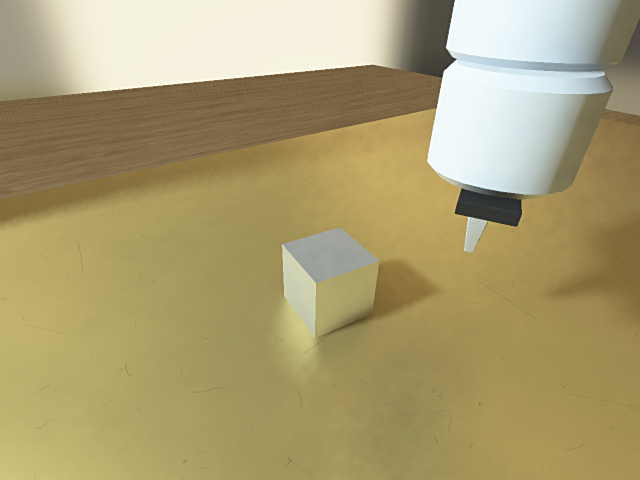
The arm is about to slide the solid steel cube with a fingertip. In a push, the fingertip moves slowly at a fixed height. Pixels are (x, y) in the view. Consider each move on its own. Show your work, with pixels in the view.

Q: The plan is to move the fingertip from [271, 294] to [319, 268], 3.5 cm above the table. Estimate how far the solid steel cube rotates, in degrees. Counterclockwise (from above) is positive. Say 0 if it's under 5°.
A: Center of mass: [328, 279]
Looking along the push, its line passes 0.1 cm left of the center of mass.
That leaves almost no lever to turn it.
Answer: 0

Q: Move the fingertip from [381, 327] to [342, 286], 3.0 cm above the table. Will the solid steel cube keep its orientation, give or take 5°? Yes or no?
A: Center of mass: [328, 279]
Looking along the push, its line passes 0.1 cm left of the center of mass.
That leaves almost no lever to turn it.
Answer: Yes
